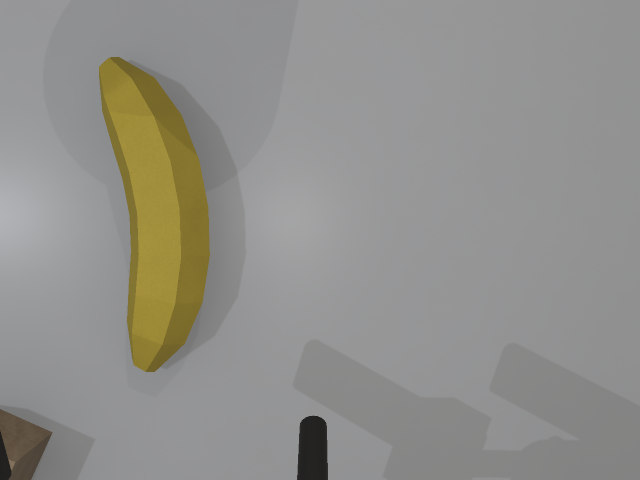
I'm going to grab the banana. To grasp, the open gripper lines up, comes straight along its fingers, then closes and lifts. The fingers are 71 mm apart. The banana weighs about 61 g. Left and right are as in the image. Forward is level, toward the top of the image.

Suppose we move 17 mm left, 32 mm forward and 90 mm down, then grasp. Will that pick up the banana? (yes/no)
yes

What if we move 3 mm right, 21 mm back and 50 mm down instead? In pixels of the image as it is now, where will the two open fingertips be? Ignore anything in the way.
(104, 438) and (311, 442)
